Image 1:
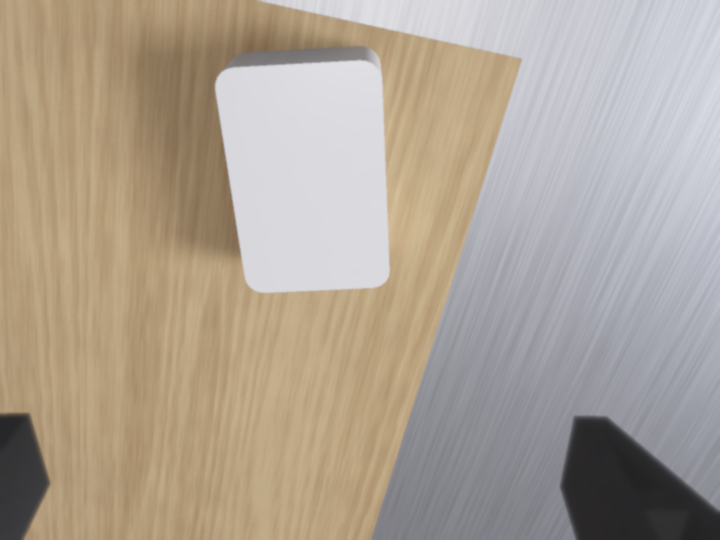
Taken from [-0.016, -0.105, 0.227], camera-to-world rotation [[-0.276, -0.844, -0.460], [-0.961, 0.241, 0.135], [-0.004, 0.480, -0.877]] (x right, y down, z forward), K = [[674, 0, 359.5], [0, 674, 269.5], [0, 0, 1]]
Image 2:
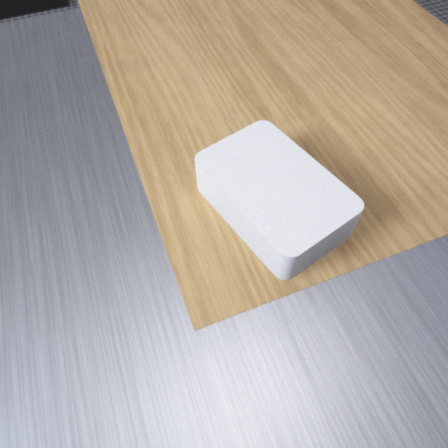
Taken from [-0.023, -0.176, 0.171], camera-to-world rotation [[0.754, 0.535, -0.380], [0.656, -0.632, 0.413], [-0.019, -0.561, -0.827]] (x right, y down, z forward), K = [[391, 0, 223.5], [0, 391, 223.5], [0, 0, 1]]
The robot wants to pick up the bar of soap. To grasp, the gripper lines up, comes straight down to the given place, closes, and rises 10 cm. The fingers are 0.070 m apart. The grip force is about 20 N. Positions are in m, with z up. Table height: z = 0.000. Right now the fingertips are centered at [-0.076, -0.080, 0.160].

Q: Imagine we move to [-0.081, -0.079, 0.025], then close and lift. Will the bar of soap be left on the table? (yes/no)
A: yes

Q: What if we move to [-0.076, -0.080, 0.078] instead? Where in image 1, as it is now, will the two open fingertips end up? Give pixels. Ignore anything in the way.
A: [183, 206] and [476, 207]

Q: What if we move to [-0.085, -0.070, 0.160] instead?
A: [12, 510] and [507, 513]

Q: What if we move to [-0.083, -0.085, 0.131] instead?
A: [157, 357] and [559, 360]
